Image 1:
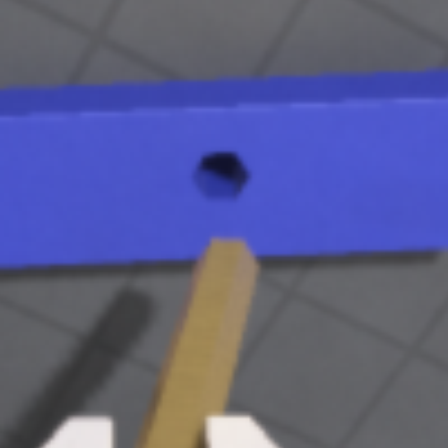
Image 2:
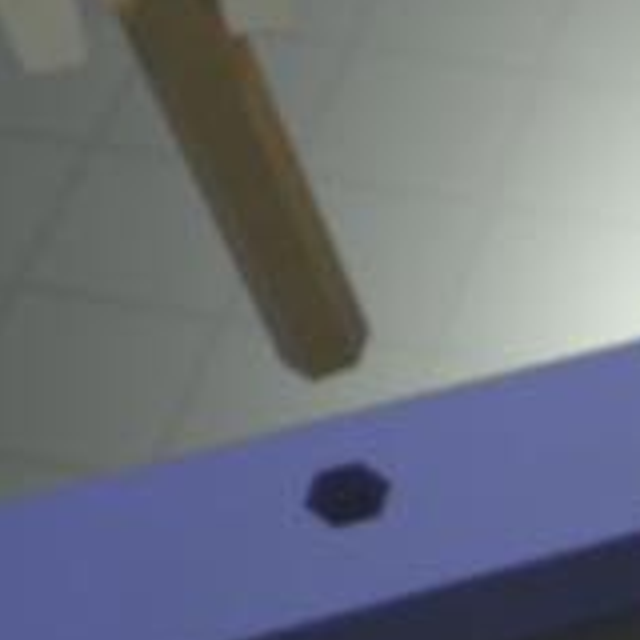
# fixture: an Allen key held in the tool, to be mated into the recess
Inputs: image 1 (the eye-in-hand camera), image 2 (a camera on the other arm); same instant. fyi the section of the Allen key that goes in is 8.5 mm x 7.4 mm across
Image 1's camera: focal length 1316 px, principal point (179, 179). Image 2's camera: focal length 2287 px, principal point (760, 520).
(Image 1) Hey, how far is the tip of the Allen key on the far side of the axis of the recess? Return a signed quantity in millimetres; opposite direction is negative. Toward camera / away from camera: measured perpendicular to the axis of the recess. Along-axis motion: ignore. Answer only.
+2.0

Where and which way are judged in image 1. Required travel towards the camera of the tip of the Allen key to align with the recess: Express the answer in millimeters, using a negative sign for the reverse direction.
+2.0

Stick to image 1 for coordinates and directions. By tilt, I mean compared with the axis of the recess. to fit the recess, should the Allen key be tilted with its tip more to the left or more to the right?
left

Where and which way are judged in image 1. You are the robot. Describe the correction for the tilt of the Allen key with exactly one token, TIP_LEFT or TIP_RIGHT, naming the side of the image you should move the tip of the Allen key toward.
TIP_LEFT
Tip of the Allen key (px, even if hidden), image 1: (228, 261)
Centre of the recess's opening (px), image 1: (220, 176)
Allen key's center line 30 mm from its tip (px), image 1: (192, 385)
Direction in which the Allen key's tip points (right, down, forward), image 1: [0.17, -0.42, 0.89]
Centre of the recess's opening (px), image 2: (347, 494)
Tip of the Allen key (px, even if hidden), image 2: (328, 350)
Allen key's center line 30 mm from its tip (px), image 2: (218, 107)
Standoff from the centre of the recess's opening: 22.3 mm
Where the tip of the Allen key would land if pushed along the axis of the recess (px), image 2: (353, 508)
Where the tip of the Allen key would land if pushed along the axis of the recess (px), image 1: (221, 188)

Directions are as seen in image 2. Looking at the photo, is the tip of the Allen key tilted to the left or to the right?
To the right.
